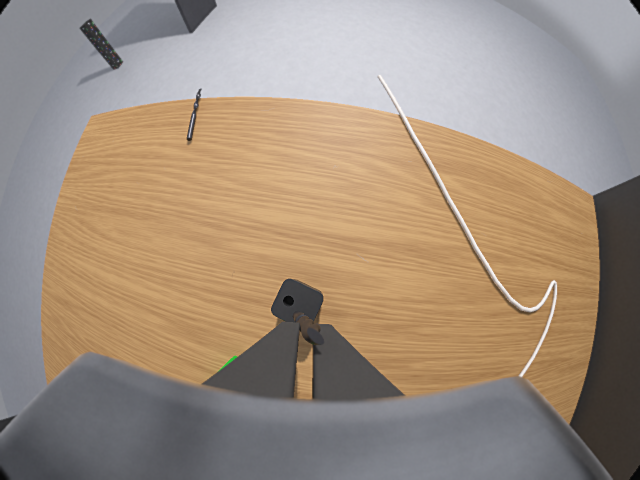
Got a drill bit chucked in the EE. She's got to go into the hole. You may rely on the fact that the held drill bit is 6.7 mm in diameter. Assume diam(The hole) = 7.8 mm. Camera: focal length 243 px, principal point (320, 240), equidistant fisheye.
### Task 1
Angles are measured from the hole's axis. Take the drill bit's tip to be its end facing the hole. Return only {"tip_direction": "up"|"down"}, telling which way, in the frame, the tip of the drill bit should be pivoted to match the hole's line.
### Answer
{"tip_direction": "up"}
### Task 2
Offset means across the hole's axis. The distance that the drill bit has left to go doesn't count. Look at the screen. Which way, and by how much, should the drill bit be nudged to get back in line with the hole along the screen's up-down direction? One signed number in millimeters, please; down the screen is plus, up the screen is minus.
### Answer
-8 mm
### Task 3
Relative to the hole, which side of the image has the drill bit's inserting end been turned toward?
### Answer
Left
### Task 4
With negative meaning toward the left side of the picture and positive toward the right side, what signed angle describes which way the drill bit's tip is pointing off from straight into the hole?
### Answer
-9°
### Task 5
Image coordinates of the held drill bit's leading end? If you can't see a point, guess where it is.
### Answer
(298, 315)
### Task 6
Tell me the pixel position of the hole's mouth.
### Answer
(288, 301)
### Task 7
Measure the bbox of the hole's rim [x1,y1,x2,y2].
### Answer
[283, 295, 293, 306]
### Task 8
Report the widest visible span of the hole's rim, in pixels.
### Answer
11
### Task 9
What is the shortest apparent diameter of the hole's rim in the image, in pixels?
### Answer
11
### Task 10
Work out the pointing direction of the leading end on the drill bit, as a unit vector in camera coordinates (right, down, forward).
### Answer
[-0.15, 0.23, 0.96]
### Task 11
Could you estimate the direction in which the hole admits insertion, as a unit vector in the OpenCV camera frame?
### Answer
[0.00, 0.17, 0.99]
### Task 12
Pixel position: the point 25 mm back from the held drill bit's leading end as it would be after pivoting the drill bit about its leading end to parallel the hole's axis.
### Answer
(293, 322)
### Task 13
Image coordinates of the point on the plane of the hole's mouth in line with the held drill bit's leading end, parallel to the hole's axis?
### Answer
(300, 311)
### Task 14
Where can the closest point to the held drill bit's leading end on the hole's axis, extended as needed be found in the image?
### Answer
(284, 303)
